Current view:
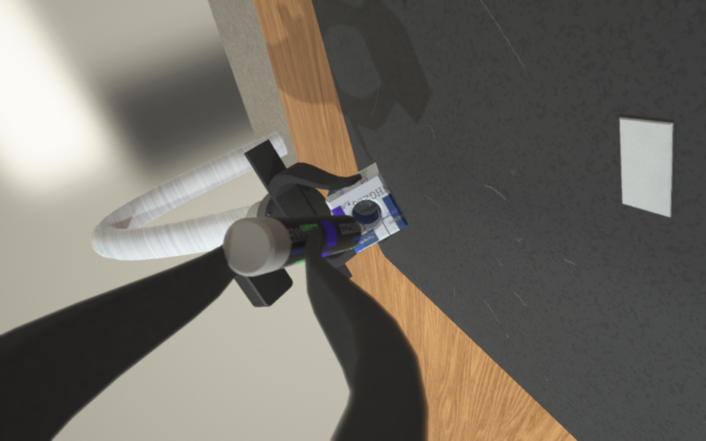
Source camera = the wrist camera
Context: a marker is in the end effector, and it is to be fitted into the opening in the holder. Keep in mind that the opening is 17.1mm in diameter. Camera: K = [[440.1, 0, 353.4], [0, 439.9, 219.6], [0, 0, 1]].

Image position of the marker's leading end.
(364, 229)

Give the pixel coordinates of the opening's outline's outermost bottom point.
(366, 229)

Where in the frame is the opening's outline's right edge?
(382, 215)

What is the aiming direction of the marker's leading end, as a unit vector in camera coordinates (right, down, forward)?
[0.29, -0.02, 0.96]

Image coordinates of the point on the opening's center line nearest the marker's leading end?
(367, 225)

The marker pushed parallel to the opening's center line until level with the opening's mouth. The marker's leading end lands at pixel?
(363, 218)

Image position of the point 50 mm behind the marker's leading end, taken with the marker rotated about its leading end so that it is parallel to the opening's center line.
(366, 264)

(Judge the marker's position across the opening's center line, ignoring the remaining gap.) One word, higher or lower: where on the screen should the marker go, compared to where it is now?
higher

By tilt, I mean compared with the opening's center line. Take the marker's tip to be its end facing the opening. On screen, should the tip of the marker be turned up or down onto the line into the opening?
up

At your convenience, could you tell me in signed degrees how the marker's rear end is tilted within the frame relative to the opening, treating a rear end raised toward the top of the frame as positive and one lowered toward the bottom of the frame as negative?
+13°

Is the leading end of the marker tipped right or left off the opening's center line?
right

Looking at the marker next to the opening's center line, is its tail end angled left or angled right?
left

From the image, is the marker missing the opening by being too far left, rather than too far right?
Yes

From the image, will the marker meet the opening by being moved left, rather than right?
No
